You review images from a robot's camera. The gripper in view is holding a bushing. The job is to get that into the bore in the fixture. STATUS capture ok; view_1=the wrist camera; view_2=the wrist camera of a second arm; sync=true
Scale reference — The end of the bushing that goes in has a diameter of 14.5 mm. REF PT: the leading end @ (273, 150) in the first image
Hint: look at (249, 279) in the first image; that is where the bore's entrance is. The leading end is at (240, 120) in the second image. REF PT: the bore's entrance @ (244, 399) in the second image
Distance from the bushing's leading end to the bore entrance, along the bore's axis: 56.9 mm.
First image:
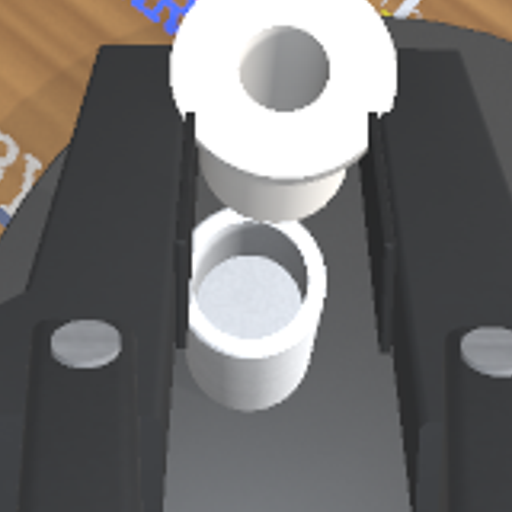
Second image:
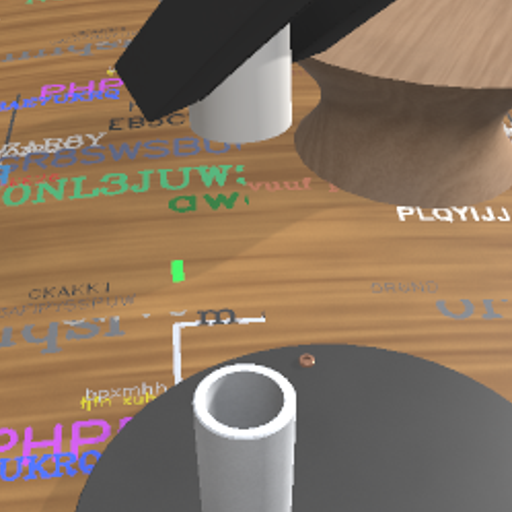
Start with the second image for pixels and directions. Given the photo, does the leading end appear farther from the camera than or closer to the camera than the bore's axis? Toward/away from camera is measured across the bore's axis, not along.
farther
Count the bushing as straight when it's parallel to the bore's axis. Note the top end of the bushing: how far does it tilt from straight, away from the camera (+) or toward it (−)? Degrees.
3.6°
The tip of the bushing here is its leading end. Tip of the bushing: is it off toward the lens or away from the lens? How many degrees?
Toward the lens, 3.6°
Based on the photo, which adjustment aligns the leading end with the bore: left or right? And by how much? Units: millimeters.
0.4 mm left
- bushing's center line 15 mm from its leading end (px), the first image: (280, 96)
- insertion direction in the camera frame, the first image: [0.01, 0.42, 0.91]
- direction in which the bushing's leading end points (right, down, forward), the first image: [-0.01, 0.48, 0.88]
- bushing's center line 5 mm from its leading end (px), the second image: (239, 90)
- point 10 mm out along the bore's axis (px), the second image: (243, 360)
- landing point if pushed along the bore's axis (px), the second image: (246, 389)
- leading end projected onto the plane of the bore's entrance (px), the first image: (265, 266)
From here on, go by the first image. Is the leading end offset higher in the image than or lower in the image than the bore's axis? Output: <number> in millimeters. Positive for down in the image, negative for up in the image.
-1.6
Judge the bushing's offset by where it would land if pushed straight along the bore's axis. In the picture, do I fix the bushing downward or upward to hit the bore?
Fix it downward in the picture.
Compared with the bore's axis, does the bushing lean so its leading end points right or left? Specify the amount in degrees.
1.3° left
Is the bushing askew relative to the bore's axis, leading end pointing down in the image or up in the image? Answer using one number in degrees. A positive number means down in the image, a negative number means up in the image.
3.7
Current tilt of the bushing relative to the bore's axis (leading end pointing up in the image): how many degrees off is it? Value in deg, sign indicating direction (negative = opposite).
-3.7
